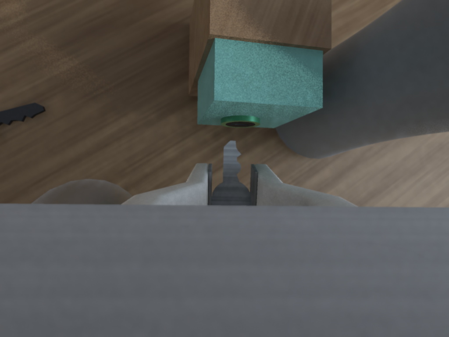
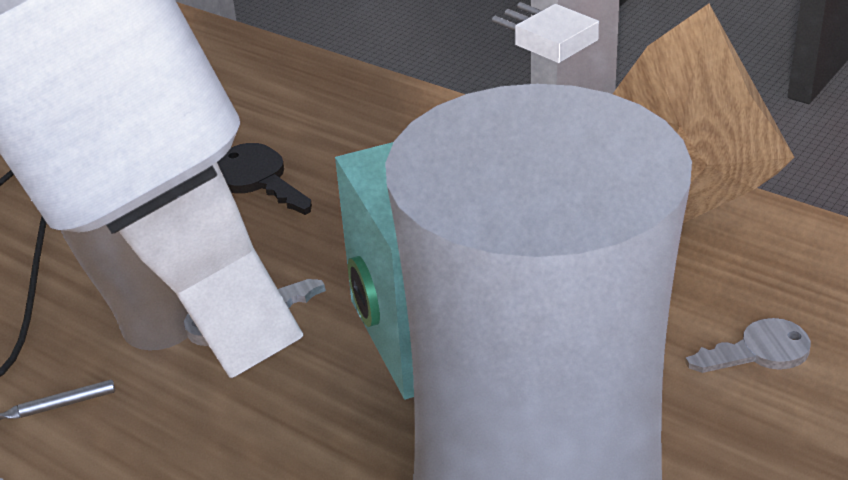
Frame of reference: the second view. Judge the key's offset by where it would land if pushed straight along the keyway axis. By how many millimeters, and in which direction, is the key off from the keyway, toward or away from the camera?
2 mm away from the camera
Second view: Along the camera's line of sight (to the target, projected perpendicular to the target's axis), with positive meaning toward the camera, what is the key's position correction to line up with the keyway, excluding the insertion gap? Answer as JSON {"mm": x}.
{"mm": 2}
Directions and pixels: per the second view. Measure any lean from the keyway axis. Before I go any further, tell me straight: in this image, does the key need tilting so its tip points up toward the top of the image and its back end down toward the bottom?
No
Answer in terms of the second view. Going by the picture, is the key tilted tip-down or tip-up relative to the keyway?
tip-up
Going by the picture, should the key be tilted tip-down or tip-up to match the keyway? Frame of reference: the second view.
tip-down
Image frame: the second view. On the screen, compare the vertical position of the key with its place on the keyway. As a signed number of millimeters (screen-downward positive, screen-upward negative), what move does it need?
+4 mm
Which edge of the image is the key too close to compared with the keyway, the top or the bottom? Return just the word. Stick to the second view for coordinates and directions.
top
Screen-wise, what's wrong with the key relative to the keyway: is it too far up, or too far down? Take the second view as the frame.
It's too far up on the screen.
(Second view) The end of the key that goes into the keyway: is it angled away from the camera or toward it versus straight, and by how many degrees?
Toward the camera, 2°
